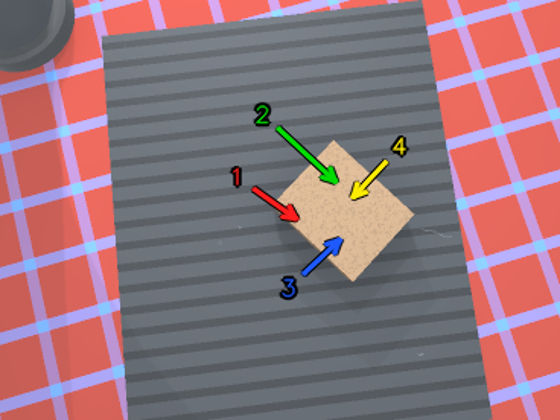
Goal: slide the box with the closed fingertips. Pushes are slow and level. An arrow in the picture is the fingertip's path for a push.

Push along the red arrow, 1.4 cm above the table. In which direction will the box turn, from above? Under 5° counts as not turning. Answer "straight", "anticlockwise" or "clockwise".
anticlockwise
